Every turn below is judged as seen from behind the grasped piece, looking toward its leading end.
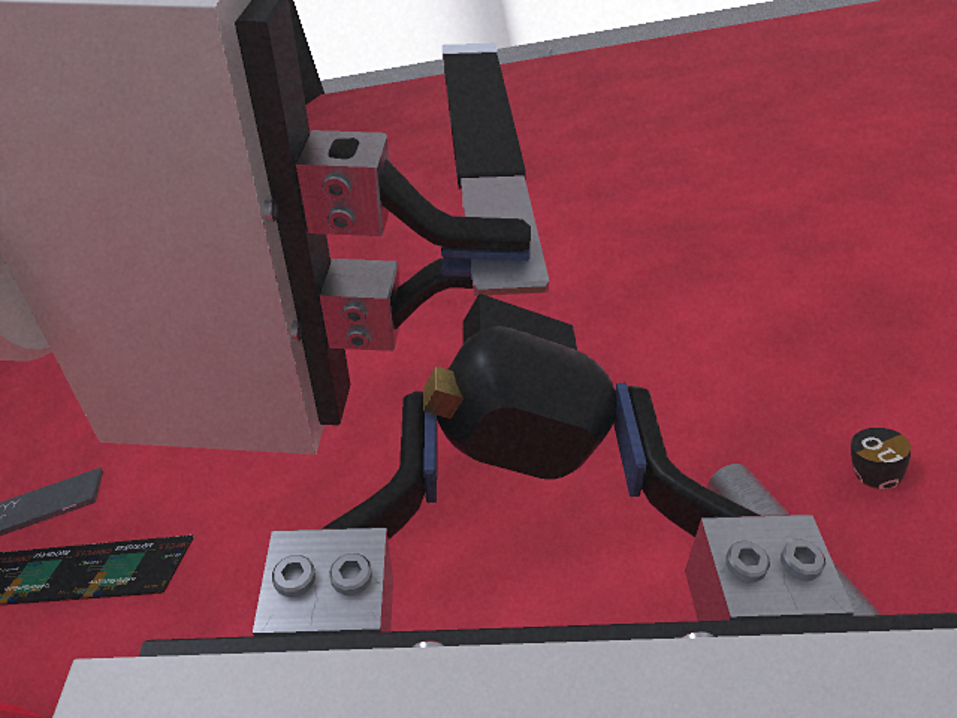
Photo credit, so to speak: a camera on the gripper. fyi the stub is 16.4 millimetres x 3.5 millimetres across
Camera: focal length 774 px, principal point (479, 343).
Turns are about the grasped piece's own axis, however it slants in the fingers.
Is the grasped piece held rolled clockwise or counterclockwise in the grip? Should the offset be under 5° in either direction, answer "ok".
clockwise
